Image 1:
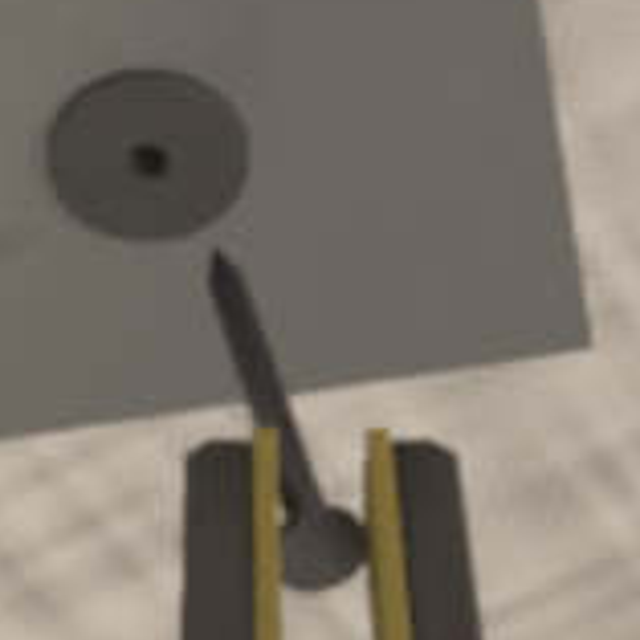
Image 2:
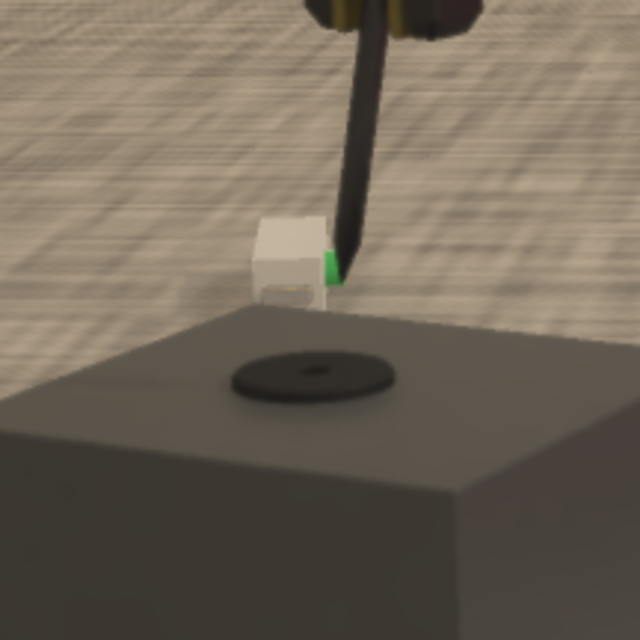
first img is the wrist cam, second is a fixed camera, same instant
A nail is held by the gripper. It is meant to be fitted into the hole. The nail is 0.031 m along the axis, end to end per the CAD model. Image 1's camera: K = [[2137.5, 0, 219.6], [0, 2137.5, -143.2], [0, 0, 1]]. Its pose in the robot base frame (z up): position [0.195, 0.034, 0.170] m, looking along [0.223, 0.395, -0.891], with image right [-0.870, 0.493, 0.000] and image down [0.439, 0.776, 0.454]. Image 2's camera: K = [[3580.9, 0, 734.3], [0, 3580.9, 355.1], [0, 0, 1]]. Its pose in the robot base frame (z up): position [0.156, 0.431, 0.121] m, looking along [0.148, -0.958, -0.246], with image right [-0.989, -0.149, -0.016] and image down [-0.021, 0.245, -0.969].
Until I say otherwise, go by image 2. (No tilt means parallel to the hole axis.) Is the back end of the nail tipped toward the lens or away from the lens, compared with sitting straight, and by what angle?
Toward the lens, 8°
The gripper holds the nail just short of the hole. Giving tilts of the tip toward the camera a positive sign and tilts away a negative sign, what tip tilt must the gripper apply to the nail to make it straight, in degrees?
+8°
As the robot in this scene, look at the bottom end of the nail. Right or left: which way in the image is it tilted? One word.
left
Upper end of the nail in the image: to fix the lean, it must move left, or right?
left
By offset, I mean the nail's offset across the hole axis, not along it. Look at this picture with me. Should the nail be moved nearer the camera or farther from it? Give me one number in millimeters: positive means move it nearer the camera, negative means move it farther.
-4.2 mm
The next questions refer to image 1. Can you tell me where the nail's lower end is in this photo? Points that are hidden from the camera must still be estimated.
(214,248)
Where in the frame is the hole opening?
(147,164)
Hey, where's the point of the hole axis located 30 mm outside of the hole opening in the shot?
(133,440)
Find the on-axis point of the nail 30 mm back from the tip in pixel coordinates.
(317,545)
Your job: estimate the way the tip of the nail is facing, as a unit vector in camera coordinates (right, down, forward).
[-0.21, -0.43, 0.88]
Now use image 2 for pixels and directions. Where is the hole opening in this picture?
(313,369)
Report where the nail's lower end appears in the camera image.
(341,282)
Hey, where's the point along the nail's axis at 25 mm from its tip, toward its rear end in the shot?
(374,25)
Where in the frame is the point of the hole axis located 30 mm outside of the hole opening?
(298,55)
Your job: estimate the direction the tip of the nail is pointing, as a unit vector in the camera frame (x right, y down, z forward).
[-0.16, 0.92, 0.35]
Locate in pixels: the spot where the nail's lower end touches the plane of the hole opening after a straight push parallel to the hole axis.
(345,379)
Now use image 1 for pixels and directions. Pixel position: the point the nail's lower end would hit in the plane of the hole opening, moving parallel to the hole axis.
(214,173)
